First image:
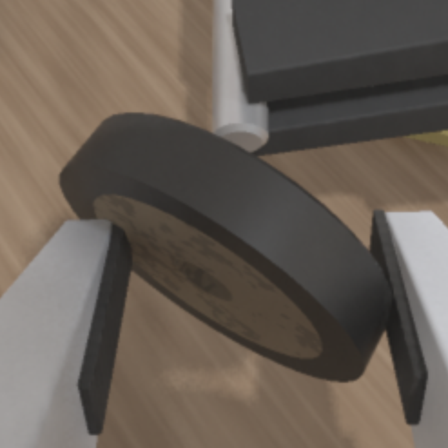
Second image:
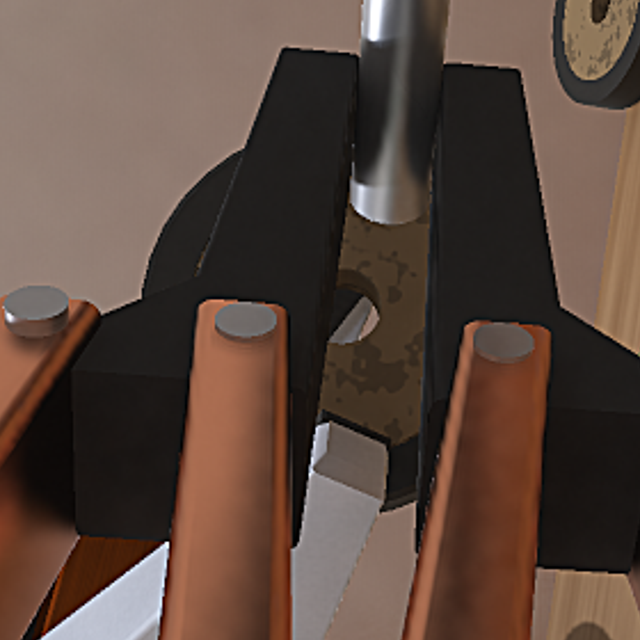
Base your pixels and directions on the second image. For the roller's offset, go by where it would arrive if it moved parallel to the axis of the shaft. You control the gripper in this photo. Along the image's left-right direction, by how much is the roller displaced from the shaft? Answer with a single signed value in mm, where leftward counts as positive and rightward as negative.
+4.5 mm
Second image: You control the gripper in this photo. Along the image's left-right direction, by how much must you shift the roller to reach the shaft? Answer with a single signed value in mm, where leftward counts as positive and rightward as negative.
-4.5 mm
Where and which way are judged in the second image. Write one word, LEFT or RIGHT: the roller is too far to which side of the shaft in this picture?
LEFT
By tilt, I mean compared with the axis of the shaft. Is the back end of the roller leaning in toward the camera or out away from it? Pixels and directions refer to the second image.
away
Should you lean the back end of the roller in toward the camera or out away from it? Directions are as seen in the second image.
toward
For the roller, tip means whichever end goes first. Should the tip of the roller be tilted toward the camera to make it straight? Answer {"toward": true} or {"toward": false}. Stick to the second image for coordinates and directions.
{"toward": false}
